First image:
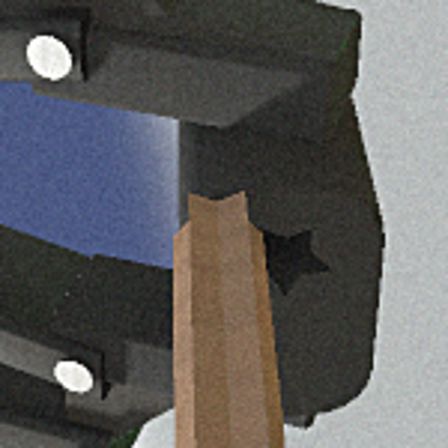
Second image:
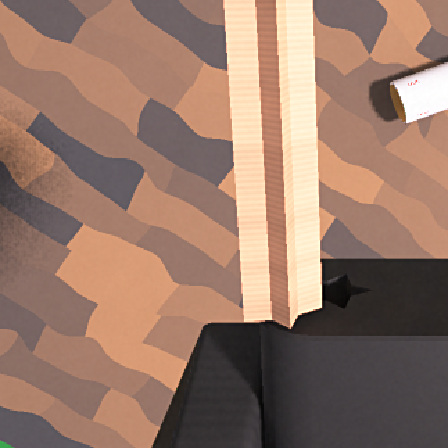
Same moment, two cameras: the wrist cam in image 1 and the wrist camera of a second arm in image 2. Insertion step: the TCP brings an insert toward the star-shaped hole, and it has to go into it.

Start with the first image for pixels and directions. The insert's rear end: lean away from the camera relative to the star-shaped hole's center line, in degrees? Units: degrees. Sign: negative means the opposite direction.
-1
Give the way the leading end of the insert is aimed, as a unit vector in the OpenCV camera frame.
[0.00, -0.54, 0.84]
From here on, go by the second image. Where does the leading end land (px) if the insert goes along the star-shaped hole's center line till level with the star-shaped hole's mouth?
(281, 319)
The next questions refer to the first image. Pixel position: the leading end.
(217, 222)
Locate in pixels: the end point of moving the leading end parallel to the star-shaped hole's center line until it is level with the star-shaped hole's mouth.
(216, 214)
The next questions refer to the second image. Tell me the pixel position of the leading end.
(281, 309)
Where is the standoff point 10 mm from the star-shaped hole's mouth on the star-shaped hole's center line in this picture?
(332, 206)
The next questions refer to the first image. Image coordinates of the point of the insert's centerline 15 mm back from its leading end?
(223, 333)
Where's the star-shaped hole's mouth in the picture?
(286, 258)
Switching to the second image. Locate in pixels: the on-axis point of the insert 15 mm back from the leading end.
(274, 169)
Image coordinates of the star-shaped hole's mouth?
(333, 290)
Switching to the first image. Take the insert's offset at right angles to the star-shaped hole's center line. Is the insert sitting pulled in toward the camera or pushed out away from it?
Pulled in toward the camera, 6 mm.
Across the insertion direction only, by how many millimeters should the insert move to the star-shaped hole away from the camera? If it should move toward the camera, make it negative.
+6 mm
